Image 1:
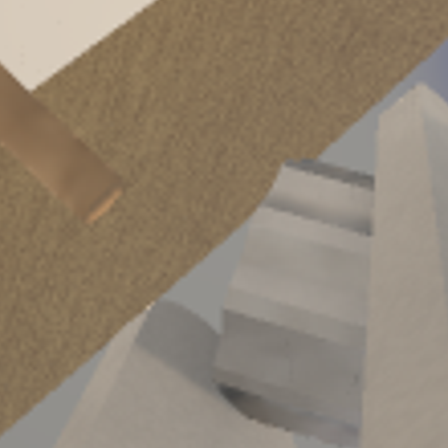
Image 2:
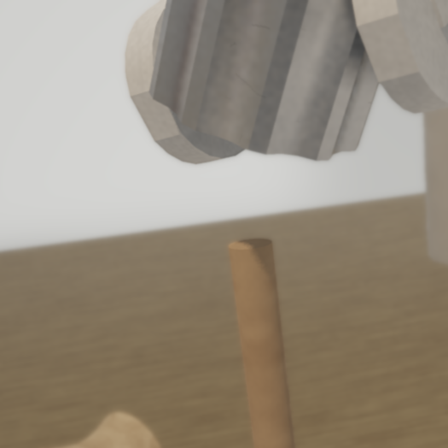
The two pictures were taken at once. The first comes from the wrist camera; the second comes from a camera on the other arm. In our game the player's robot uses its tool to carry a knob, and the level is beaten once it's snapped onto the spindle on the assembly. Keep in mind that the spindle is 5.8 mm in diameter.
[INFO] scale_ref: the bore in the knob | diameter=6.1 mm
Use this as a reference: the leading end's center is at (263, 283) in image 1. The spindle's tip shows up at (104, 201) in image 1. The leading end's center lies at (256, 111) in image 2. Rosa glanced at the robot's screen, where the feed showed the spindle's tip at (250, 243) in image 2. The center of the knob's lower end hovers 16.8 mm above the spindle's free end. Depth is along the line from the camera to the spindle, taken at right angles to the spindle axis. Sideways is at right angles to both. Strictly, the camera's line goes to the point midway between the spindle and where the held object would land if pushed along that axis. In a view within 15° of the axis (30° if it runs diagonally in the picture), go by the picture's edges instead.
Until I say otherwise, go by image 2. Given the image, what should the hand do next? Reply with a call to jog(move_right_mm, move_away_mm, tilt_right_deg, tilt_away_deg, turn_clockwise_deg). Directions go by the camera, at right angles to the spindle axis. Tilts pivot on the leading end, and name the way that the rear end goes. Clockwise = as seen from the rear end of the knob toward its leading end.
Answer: jog(-2.7, 3.7, -20, 16, 0)
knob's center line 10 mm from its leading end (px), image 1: (363, 312)
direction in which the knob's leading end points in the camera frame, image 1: [-0.94, -0.22, 0.25]
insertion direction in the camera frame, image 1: [-0.74, -0.61, 0.27]
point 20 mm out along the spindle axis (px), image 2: (231, 84)
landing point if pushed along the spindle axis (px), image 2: (272, 248)
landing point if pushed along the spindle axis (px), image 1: (136, 167)
